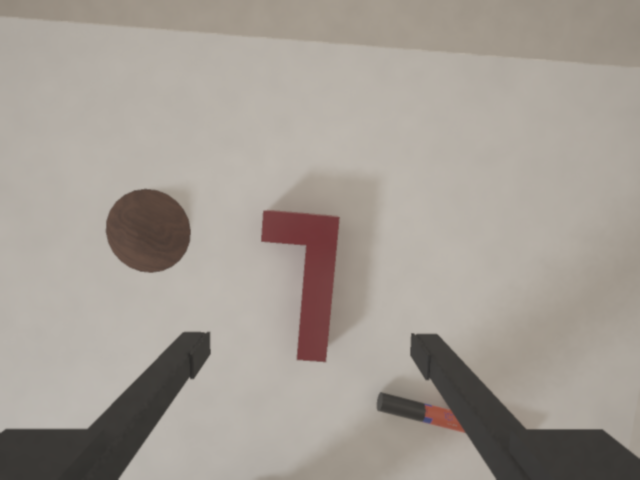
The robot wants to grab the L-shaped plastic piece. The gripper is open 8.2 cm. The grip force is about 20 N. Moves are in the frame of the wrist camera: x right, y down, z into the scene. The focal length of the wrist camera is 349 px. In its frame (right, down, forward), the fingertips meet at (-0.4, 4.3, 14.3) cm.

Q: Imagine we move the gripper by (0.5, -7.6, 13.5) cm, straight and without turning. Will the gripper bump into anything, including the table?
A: No
